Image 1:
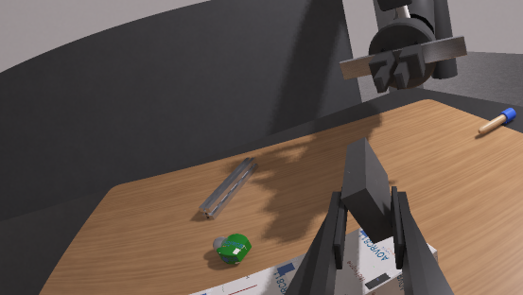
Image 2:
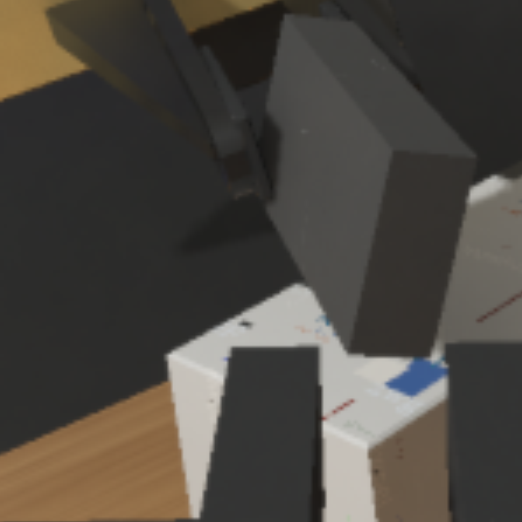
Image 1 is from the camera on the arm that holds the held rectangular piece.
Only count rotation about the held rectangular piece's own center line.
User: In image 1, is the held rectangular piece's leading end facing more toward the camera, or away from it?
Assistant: Away
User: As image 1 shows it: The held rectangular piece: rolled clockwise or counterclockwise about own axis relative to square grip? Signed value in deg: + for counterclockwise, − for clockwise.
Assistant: 28.0
